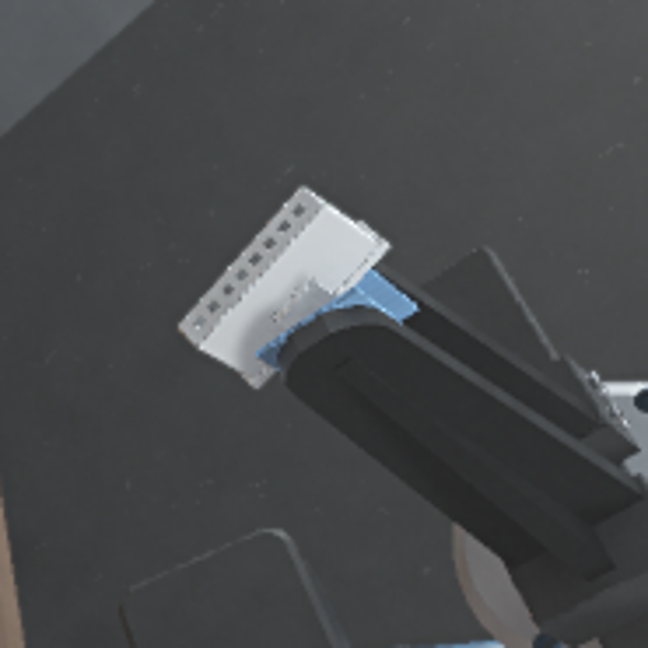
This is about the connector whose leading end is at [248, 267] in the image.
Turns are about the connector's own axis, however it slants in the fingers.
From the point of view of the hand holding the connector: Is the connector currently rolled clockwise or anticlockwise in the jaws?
clockwise

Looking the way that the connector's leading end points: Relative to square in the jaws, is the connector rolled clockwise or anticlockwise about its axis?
clockwise

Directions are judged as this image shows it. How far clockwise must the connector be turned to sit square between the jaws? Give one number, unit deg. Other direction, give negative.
16

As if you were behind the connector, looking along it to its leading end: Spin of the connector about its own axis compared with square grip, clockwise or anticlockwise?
clockwise
